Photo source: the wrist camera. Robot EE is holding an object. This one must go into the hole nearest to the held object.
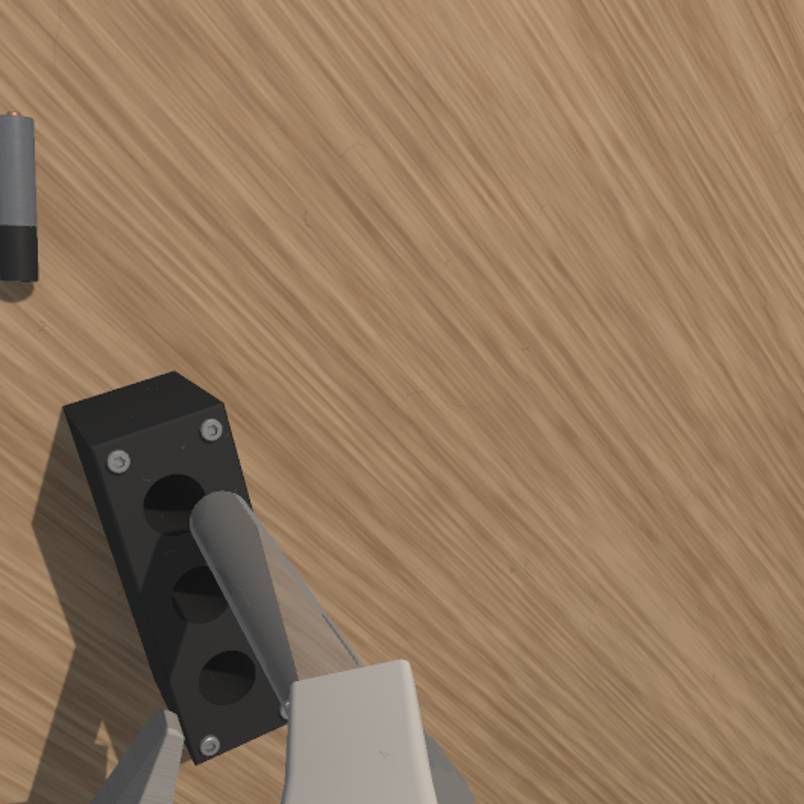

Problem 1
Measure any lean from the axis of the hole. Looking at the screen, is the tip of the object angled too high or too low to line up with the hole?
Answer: Too high

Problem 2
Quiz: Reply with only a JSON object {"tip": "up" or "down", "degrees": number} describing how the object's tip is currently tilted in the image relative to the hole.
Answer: {"tip": "up", "degrees": 3}

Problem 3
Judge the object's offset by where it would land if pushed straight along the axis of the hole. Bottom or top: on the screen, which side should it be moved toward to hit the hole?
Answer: bottom

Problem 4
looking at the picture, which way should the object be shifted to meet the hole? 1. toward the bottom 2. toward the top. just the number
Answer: 1

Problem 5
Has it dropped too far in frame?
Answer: No

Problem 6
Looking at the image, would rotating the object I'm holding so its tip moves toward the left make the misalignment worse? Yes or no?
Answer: No

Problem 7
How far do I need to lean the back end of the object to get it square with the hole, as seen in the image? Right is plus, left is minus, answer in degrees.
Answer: 4°

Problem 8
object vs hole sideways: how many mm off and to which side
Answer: 6.0 mm, right

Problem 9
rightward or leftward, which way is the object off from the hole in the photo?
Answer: rightward

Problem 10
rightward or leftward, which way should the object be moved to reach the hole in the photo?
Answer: leftward
